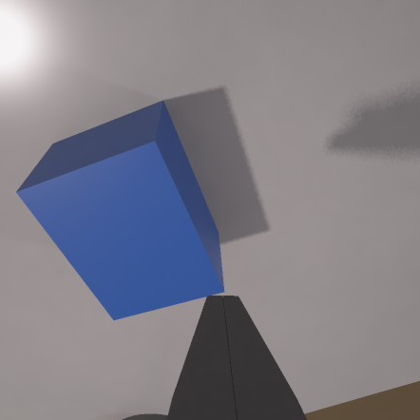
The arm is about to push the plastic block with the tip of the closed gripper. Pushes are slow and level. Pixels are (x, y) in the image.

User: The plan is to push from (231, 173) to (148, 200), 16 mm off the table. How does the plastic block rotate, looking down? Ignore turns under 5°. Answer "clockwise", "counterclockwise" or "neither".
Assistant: neither
